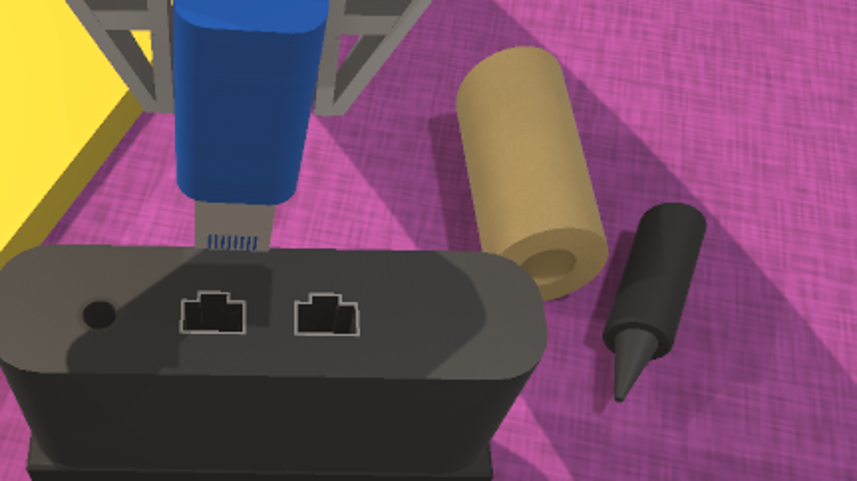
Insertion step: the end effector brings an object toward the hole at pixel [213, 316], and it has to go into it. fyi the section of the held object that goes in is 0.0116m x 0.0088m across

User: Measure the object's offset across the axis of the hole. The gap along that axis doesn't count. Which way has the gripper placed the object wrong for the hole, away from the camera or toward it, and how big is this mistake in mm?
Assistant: Toward the camera, 12.7 mm.
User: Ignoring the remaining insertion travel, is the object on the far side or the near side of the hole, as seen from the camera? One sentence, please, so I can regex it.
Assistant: It is on the near side.
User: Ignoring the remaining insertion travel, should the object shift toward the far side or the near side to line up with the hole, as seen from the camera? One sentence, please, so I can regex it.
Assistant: It should shift toward the far side.
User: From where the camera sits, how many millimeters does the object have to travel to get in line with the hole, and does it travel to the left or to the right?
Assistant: 3.7 mm, to the left
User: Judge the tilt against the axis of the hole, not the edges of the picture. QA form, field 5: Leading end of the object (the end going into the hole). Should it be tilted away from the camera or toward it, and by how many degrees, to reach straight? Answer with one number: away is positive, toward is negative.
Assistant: -6°
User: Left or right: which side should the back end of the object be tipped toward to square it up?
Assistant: Left
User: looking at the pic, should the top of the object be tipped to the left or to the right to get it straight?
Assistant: left
